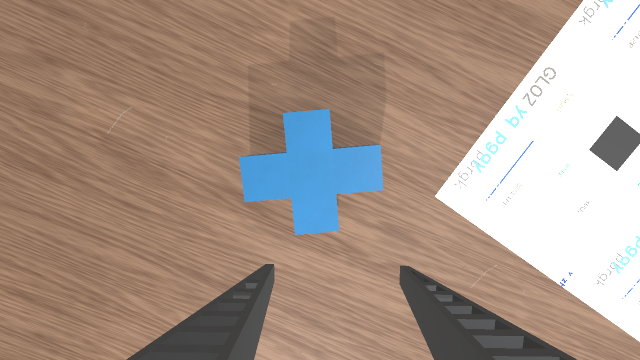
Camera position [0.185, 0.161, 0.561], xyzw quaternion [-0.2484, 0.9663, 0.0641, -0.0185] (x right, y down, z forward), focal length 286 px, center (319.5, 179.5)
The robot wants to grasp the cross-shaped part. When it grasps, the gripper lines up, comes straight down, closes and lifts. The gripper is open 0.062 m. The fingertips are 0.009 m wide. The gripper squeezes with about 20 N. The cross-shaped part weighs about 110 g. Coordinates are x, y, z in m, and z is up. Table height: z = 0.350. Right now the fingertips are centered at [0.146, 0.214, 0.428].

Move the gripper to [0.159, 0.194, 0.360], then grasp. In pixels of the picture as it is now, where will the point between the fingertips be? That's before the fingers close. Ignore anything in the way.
[329, 199]

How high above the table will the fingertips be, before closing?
0.010 m

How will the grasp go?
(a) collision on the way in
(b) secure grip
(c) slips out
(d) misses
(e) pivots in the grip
a
